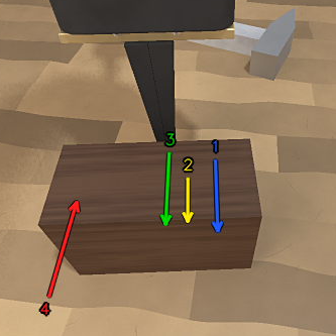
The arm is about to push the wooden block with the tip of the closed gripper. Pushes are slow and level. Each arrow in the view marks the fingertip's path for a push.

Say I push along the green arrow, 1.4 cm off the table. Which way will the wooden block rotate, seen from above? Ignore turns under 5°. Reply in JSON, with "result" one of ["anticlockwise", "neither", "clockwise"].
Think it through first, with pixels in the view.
The push goes from (169, 153) to (165, 223).
In the view, it goes mostly down.
The center of mass is at (161, 209). Projected to the push's height, it's at (165, 225).
The push's line passes through the center of mass.
Pushing down, through the center of mass, slides it with almost no turn.
Answer: {"result": "neither"}
